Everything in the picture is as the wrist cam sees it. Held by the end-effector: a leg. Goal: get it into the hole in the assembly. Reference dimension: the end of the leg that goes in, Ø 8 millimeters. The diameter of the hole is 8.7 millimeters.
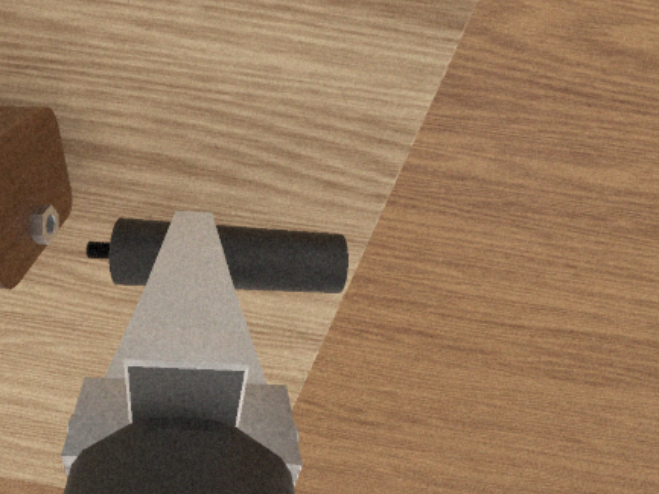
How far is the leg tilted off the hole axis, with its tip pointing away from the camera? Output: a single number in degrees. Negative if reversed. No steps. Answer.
0
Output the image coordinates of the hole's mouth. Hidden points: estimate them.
[50, 224]
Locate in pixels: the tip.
[89, 249]
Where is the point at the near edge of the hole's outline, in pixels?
[46, 224]
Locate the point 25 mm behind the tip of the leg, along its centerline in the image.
[143, 252]
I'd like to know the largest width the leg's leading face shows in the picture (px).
17
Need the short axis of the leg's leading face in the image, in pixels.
6
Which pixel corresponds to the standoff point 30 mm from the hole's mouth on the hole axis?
[115, 227]
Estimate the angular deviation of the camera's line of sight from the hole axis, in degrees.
65
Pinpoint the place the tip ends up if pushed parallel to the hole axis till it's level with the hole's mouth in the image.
[49, 247]
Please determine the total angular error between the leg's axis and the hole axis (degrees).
0
